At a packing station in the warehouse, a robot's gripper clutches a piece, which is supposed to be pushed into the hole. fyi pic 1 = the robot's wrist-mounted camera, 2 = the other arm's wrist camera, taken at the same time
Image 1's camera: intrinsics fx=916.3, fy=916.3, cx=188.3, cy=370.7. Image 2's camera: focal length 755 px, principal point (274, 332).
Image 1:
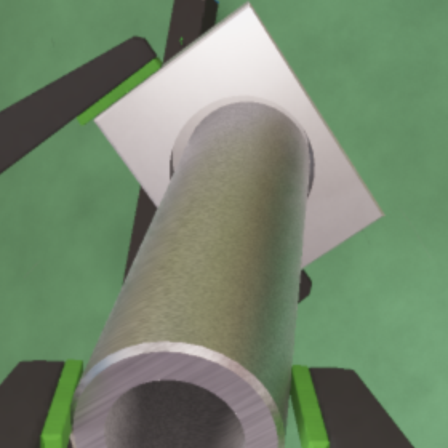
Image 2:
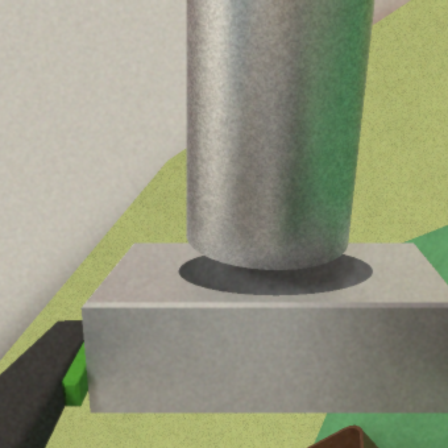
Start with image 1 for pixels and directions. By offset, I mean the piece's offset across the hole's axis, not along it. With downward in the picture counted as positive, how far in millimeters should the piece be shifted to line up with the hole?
+2.4 mm

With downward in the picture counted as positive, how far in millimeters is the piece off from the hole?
-2.4 mm

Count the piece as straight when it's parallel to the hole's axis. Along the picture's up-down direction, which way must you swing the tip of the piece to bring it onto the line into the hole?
Downward

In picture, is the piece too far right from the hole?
Yes

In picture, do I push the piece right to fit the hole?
No

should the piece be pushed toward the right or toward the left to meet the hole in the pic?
toward the left

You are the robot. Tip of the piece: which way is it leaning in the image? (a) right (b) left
a

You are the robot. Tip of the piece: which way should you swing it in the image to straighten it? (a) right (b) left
b

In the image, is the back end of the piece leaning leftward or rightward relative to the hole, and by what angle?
Leftward, 6°
